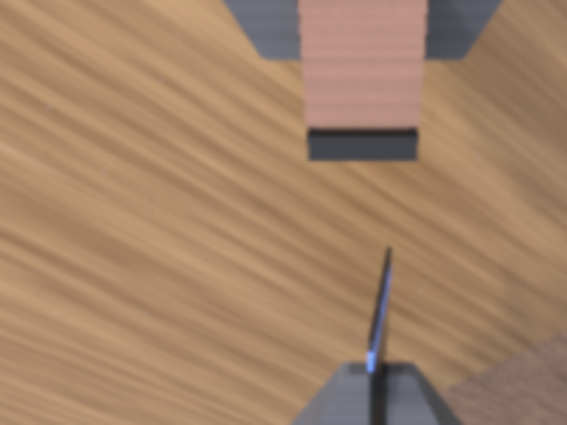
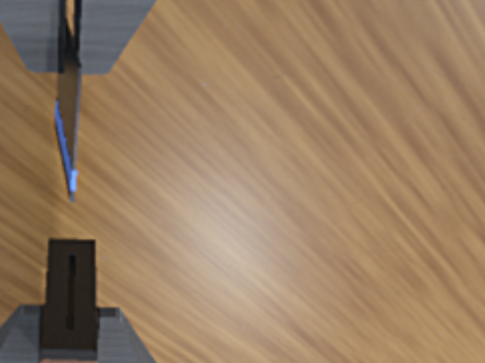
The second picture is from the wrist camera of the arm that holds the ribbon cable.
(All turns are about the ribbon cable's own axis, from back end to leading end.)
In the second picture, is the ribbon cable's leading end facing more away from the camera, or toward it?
Away

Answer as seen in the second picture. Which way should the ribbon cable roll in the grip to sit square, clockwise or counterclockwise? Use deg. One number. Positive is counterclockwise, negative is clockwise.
-9.7
